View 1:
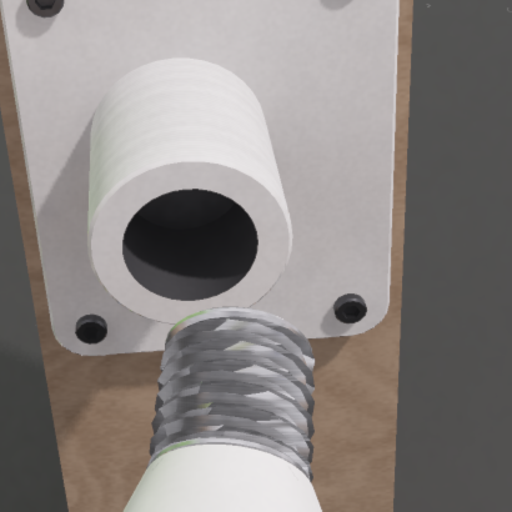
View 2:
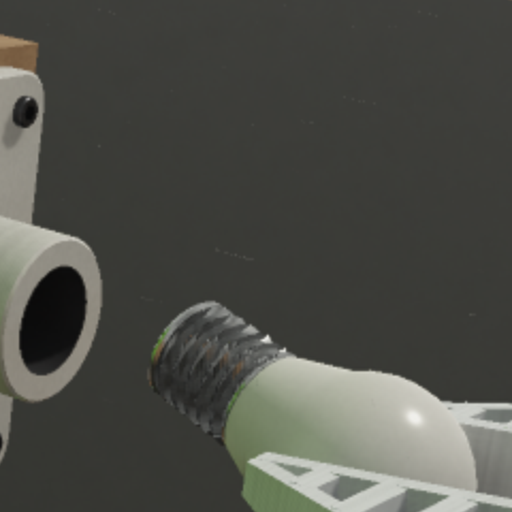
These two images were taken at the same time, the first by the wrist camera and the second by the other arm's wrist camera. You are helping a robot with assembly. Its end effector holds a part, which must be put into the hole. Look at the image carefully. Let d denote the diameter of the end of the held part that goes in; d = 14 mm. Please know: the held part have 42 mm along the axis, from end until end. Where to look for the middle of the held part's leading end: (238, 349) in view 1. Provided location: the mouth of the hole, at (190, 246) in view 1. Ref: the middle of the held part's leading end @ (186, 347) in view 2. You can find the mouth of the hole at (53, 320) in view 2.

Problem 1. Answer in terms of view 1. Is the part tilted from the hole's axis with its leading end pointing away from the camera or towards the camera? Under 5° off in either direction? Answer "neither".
Towards
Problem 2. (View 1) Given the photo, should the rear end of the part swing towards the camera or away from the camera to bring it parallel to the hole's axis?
Towards
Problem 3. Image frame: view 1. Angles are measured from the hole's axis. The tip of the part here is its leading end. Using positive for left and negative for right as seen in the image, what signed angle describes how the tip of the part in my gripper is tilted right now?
-10.2°
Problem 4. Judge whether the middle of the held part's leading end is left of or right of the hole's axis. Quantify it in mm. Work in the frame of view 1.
3.4 mm right
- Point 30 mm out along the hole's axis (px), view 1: (212, 455)
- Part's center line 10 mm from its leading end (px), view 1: (231, 446)
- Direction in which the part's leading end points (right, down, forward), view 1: [0.14, -0.70, 0.70]
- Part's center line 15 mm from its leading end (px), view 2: (273, 412)
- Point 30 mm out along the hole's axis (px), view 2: (257, 385)
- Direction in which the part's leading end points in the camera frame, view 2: [-0.60, -0.47, 0.64]
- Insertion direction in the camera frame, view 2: [-0.76, -0.22, 0.61]
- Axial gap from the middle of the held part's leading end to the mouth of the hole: 17.8 mm
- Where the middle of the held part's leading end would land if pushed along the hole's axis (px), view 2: (69, 311)
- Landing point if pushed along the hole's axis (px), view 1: (221, 238)
